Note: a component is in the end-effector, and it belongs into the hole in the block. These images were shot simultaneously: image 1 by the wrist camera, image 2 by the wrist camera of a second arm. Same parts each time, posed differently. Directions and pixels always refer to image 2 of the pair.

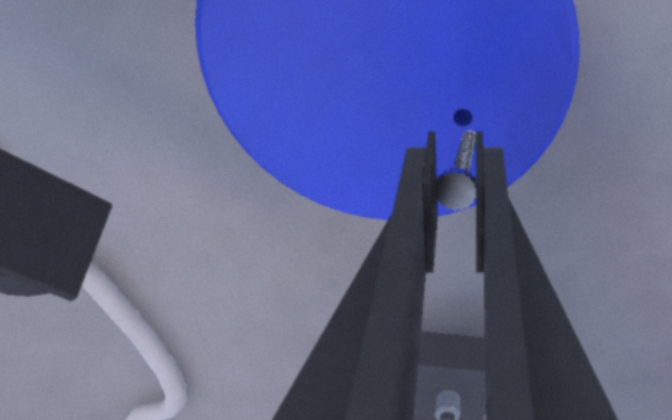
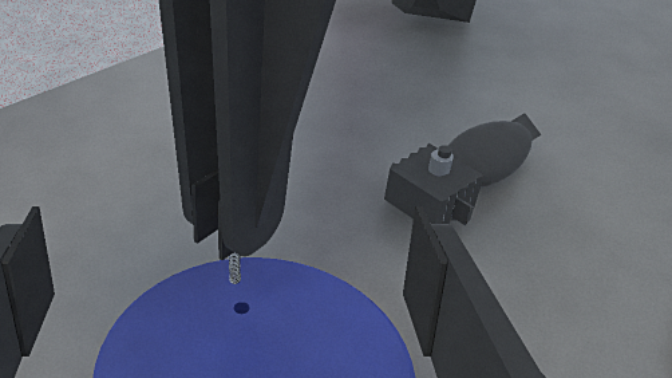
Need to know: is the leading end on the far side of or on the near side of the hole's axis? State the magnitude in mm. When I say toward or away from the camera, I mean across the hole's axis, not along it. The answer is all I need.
1 mm to the far side
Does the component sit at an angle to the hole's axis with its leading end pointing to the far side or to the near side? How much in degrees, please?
8.0° to the far side
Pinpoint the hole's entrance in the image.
(241, 307)
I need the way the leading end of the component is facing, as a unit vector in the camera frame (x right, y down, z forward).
[0.01, 0.60, 0.80]
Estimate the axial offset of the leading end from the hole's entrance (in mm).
11

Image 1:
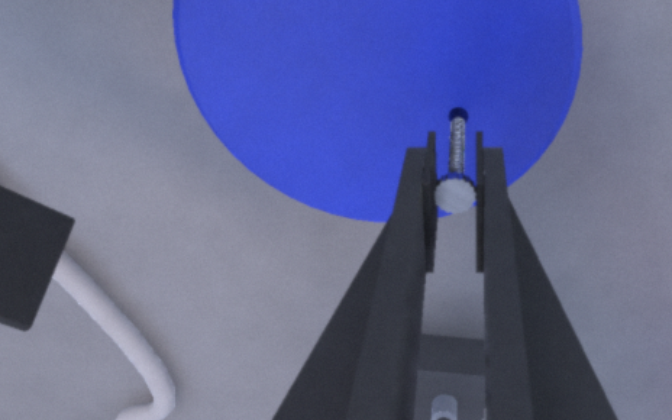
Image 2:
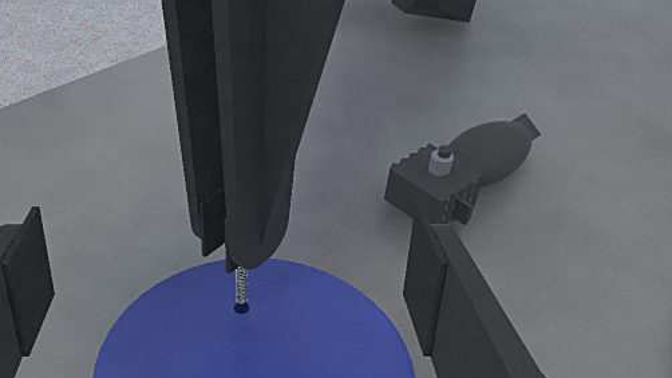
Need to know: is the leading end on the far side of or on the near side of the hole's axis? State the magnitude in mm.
0 mm
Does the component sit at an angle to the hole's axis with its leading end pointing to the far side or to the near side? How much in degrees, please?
0.0°
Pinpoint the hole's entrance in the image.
(241, 307)
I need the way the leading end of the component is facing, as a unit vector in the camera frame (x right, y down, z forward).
[0.00, 0.71, 0.71]
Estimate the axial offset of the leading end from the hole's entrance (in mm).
3
